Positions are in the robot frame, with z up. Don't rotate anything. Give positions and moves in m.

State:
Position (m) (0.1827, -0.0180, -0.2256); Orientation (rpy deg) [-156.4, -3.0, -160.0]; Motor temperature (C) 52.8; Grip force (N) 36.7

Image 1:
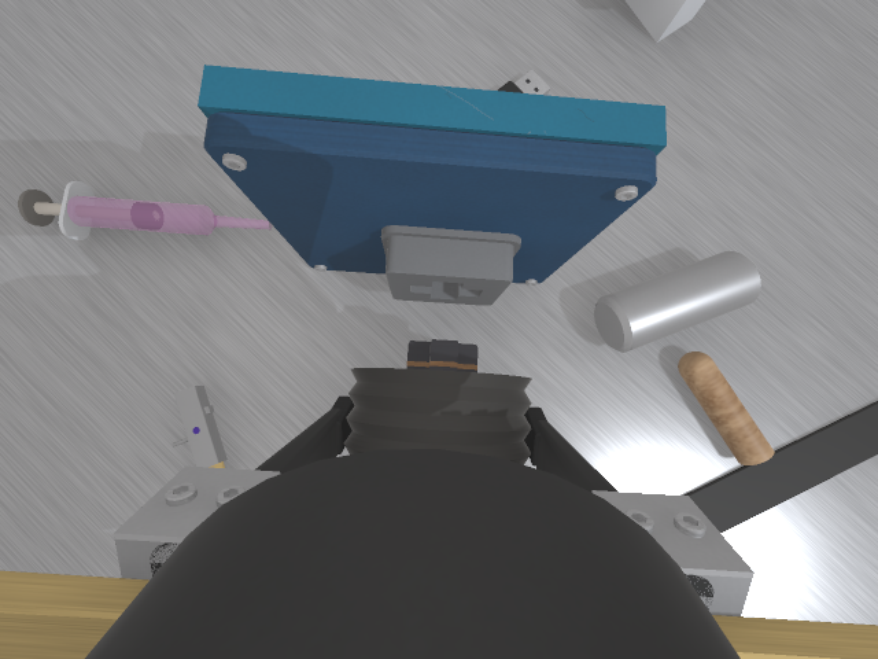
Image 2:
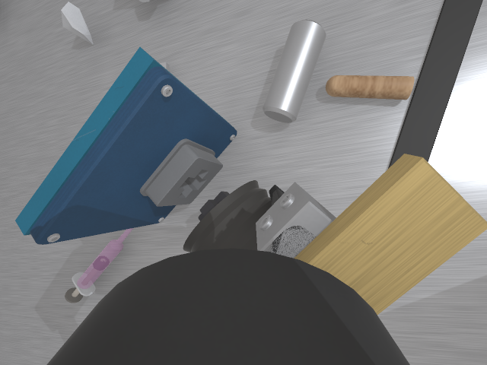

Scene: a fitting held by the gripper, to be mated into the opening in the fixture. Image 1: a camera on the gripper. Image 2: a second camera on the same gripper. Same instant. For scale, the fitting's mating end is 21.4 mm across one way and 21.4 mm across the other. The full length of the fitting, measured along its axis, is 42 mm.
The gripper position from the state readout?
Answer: (0.1827, -0.0180, -0.2256)
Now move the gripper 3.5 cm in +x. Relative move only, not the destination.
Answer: (0.0350, 0.0000, 0.0000)
